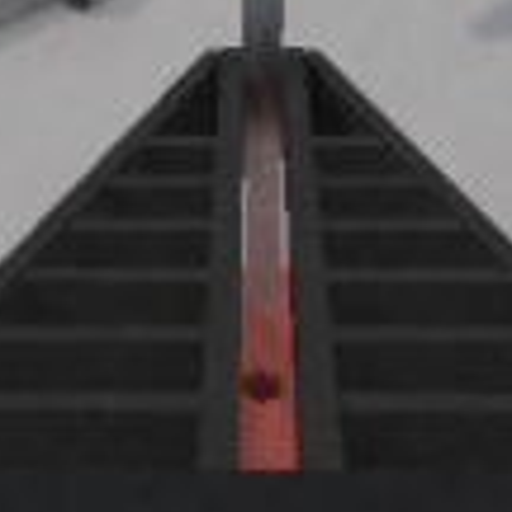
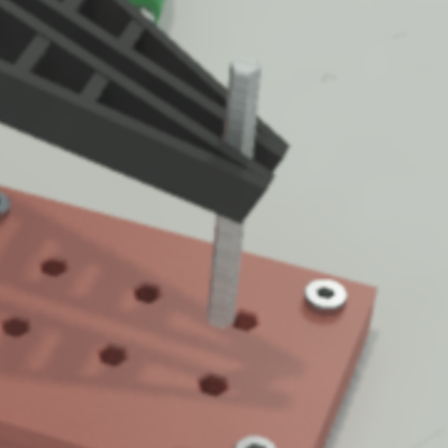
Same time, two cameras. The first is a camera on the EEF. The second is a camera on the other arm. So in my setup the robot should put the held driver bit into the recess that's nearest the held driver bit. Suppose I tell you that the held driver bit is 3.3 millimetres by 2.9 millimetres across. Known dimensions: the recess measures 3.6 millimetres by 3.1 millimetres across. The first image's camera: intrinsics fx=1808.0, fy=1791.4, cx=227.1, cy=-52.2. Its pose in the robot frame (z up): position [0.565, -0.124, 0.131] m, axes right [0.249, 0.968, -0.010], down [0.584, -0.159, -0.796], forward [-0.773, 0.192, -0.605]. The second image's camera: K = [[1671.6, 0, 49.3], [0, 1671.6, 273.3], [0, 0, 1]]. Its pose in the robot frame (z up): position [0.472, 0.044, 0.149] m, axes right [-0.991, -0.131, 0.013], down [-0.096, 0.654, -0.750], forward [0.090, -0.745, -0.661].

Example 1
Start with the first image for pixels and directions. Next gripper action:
It's lined up and straight, so slide it straight in.
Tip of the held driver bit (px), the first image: (263, 302)
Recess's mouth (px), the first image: (263, 384)
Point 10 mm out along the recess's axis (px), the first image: (263, 305)
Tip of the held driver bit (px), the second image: (220, 319)
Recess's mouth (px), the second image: (213, 384)
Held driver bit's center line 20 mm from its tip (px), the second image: (234, 182)
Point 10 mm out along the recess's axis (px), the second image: (219, 322)
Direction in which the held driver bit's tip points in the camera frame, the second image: [-0.01, 0.75, 0.66]
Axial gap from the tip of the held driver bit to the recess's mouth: 10.4 mm
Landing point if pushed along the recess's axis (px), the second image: (213, 384)
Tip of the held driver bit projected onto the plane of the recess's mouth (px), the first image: (262, 384)

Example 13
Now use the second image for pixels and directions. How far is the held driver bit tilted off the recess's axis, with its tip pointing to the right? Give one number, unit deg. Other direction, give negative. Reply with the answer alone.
0
